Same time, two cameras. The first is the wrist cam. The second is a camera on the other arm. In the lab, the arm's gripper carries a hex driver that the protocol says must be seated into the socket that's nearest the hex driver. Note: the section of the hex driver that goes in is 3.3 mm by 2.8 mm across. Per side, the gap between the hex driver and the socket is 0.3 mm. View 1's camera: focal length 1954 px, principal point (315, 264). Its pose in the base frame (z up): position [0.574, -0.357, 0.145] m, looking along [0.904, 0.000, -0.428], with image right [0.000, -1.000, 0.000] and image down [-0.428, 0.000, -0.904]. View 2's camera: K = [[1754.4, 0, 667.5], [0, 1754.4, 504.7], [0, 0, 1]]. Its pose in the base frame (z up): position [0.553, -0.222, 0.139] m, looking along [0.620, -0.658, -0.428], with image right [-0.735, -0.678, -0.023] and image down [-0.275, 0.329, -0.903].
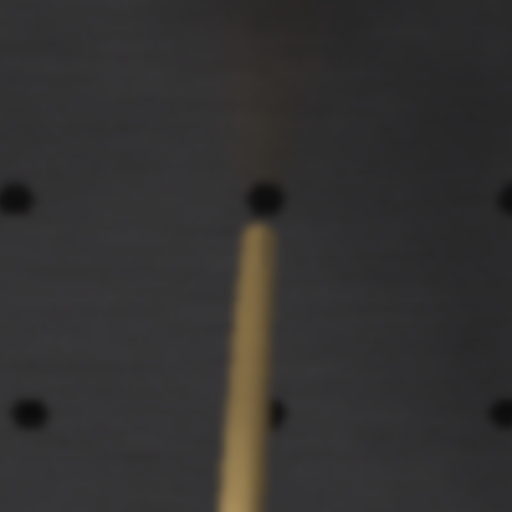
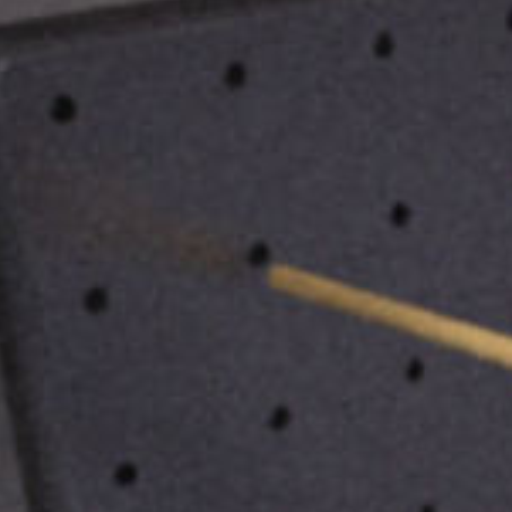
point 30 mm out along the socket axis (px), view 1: (258, 343)
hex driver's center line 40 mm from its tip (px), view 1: (245, 451)
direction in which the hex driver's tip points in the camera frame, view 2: [-0.73, -0.28, 0.62]
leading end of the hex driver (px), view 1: (259, 238)
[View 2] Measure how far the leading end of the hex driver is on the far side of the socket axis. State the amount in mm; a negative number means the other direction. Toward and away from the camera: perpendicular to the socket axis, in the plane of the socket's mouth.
0.4
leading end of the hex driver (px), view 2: (277, 276)
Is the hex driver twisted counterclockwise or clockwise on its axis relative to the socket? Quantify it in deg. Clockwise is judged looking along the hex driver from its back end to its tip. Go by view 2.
Can't tell exactly from this view: somewhere between 6.0° counterclockwise and 43.0° counterclockwise. A closer look or another angle would help.
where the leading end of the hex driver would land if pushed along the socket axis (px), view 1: (260, 219)
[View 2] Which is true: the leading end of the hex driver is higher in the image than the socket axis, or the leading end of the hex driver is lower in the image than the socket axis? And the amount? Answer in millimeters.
lower, 2.0 mm
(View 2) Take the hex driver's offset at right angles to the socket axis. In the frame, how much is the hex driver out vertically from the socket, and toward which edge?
2.0 mm, toward the bottom edge
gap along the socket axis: 4.4 mm
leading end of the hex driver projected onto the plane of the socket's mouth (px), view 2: (258, 270)
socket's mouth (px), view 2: (260, 255)
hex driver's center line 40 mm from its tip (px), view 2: (476, 341)
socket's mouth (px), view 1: (266, 201)
